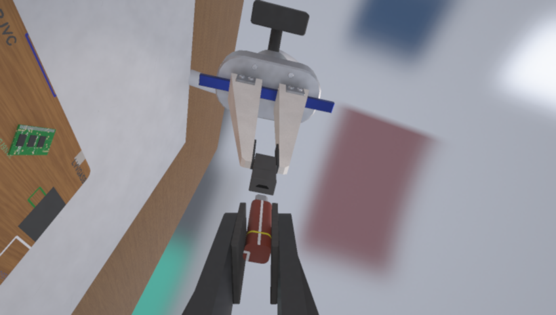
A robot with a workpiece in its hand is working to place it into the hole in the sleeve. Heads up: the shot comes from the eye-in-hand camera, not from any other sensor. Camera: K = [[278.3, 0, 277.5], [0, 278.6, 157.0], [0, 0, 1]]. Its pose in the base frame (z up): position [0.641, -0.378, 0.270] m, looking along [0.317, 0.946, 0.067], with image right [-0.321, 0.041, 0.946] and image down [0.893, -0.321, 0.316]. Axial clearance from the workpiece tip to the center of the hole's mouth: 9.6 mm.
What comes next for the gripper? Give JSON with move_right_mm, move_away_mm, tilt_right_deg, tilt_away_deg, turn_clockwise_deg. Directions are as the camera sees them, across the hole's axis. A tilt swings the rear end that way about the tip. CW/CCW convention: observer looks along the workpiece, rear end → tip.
{"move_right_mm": -0.1, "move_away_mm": 0.0, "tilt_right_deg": 0, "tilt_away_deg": 0, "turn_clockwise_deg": 0}

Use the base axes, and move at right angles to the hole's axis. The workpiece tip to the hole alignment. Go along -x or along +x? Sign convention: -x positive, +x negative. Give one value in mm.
0

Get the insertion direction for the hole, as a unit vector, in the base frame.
[0.00, 1.00, -0.06]

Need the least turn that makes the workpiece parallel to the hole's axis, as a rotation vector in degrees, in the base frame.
[0, 0, 0]
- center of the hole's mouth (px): (262, 186)
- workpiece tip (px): (261, 195)
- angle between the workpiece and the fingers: 0.2°
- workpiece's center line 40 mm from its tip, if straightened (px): (256, 253)
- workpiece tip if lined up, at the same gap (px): (261, 195)
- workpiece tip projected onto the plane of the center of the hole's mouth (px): (262, 186)
